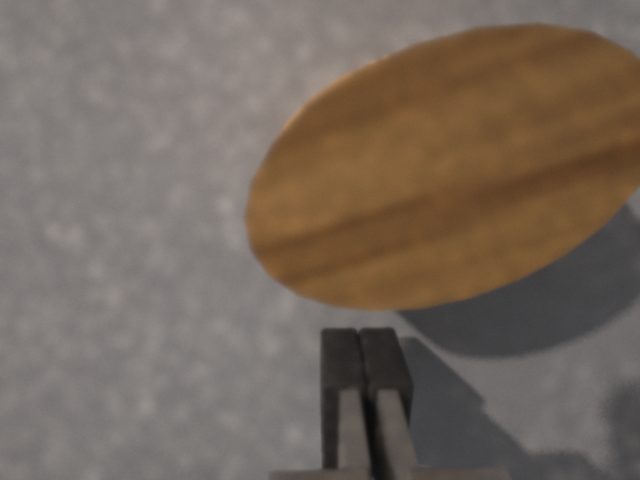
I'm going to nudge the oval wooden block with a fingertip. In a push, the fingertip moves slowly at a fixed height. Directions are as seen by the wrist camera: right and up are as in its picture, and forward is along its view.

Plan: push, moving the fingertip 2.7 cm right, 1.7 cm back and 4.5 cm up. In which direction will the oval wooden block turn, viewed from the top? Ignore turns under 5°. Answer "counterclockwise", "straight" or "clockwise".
counterclockwise

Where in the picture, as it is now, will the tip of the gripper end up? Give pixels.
(500, 172)

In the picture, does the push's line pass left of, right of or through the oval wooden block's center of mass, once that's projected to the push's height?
Right of it

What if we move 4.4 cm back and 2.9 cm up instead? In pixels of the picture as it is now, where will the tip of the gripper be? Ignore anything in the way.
(391, 261)

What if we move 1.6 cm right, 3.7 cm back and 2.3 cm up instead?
(492, 300)

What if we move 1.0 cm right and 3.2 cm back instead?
(437, 442)
